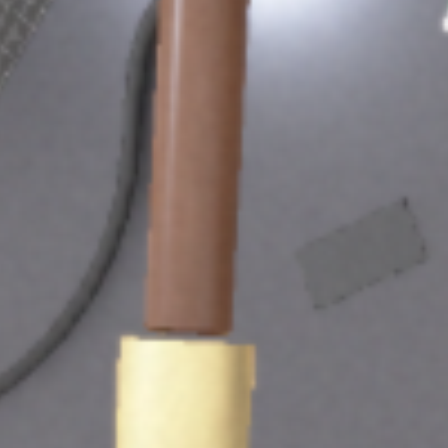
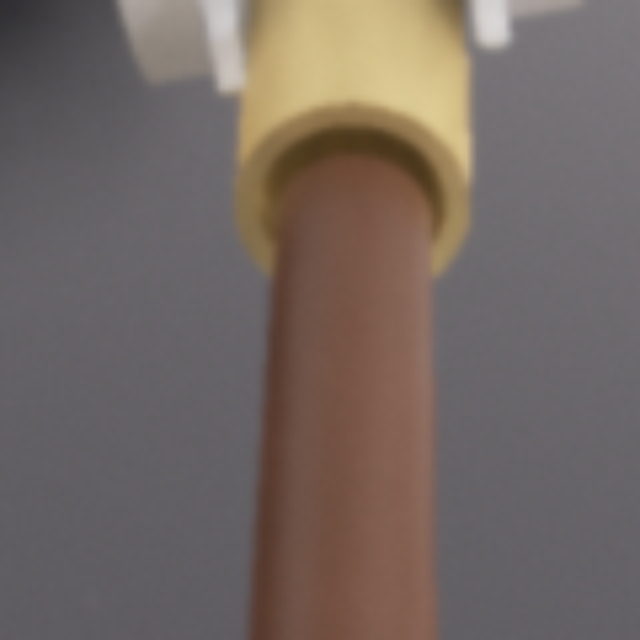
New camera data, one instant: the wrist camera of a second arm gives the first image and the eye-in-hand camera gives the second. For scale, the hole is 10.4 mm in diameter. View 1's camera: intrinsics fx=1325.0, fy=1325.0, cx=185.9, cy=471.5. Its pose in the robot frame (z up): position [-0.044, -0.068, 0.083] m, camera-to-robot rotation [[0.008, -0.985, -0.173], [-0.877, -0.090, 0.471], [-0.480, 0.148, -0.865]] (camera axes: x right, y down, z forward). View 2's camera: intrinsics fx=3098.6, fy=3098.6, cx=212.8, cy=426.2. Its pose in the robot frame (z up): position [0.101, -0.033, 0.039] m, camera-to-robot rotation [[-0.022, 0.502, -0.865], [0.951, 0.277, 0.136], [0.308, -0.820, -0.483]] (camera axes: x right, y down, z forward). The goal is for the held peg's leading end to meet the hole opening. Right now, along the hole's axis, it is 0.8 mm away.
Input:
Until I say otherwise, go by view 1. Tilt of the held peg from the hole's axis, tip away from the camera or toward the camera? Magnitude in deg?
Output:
0 degrees
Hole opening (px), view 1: (187, 342)
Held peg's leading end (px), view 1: (187, 334)
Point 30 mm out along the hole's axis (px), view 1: (203, 29)
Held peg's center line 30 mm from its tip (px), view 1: (203, 21)
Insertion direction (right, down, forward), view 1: [-0.05, 0.99, 0.09]
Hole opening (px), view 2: (352, 206)
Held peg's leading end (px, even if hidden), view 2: (353, 218)
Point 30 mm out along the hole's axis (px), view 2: (343, 531)
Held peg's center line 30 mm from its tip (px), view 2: (344, 546)
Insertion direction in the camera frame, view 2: [0.05, -0.57, 0.82]
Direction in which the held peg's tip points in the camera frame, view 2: [0.05, -0.57, 0.82]
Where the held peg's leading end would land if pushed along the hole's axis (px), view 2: (353, 211)
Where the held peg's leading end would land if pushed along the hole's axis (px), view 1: (187, 342)
